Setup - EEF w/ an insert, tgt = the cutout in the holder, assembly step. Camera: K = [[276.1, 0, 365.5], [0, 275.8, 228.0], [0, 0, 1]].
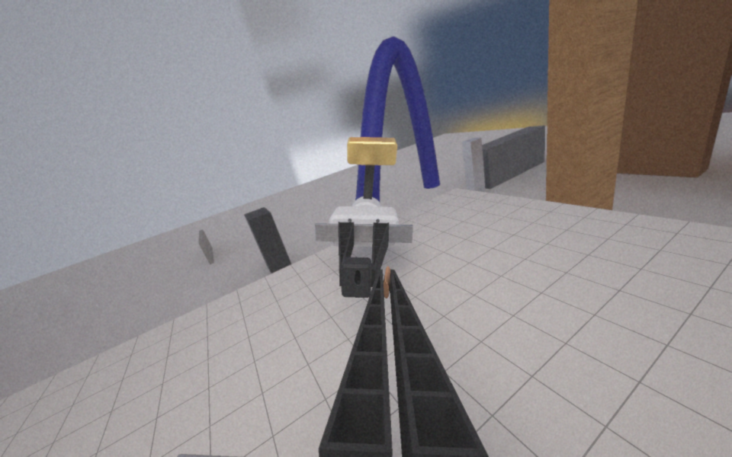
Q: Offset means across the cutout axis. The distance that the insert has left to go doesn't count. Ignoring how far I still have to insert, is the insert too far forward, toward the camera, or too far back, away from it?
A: It's too far forward.
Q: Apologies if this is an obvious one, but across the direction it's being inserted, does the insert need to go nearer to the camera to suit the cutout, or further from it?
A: further
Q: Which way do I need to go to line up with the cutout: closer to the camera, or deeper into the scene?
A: Deeper into the scene.
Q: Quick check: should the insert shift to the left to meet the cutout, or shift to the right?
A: It should shift to the left.
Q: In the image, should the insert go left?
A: Yes
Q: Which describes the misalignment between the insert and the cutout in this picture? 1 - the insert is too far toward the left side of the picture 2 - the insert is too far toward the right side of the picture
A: 2
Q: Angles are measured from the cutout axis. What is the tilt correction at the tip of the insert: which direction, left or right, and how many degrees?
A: Left, 5.5°
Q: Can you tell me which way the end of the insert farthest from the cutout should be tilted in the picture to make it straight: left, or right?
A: Right
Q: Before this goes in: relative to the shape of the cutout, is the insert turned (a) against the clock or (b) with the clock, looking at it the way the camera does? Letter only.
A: a
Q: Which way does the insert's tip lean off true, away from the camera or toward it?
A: Away
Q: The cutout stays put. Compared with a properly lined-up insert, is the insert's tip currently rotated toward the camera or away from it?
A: The tip is rotated 7.1° away from the camera.
